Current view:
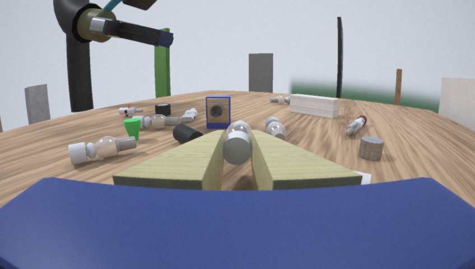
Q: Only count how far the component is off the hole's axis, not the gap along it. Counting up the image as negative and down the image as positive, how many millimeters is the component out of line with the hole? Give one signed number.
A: +2.2 mm
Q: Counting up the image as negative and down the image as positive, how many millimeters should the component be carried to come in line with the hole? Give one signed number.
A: -2.2 mm
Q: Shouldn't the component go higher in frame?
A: Yes
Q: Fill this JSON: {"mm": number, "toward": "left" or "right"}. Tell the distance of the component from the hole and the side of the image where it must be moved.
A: {"mm": 28.2, "toward": "left"}
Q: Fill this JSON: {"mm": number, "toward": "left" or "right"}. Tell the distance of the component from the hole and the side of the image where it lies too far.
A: {"mm": 28.2, "toward": "right"}
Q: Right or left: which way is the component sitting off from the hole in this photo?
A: right
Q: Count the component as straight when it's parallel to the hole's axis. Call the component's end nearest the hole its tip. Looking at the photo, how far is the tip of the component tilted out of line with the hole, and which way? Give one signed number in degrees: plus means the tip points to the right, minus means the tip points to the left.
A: 2°
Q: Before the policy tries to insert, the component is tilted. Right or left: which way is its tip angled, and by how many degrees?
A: Right, 2 degrees
